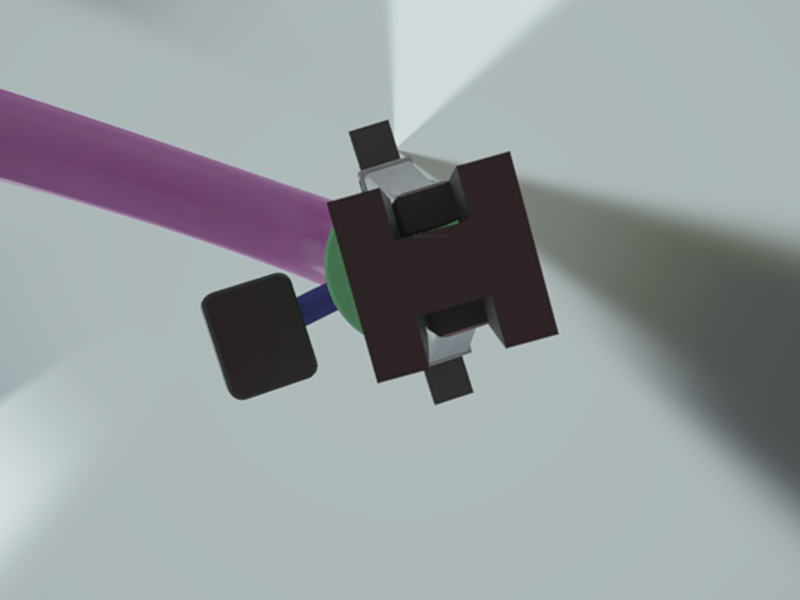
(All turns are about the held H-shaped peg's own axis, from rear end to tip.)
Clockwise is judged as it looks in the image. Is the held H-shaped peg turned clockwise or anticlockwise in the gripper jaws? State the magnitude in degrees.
Clockwise, 2 degrees
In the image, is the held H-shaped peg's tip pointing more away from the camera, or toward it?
Toward
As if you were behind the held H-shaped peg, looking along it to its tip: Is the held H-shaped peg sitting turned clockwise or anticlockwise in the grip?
Anticlockwise
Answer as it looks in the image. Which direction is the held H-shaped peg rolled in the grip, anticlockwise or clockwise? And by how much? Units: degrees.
Clockwise, 2 degrees
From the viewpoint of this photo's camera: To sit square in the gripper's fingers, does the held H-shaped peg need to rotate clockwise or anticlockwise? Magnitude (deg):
Anticlockwise, 2 degrees
